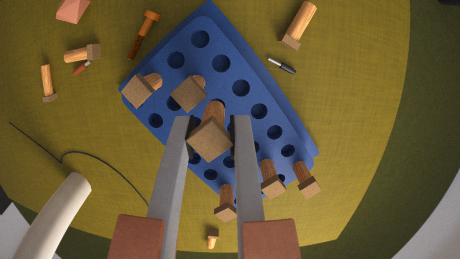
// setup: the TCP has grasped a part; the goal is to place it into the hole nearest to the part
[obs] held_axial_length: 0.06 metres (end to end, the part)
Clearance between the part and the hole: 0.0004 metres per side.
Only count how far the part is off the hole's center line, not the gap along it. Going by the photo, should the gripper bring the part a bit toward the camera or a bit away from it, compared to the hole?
A bit away from the camera, 5.9 mm.
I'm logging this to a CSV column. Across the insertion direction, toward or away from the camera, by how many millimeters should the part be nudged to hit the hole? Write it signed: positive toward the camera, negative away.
-5.9
